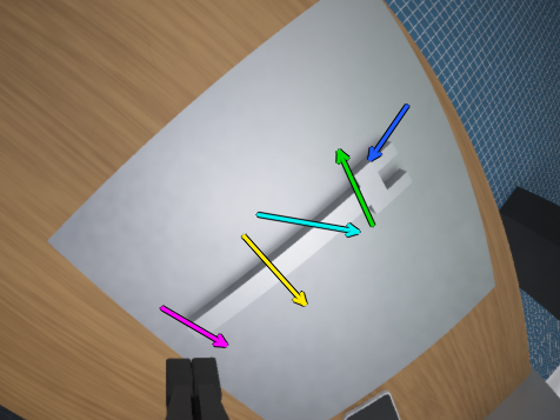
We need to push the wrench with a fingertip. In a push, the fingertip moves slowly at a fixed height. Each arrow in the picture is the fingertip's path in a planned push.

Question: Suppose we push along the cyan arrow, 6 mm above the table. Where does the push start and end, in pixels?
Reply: From (258, 214) to (357, 231)

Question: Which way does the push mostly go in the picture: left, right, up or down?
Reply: right

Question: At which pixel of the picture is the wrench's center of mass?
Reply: (308, 240)

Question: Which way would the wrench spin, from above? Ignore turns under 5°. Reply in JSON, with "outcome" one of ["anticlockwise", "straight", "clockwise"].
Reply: {"outcome": "clockwise"}
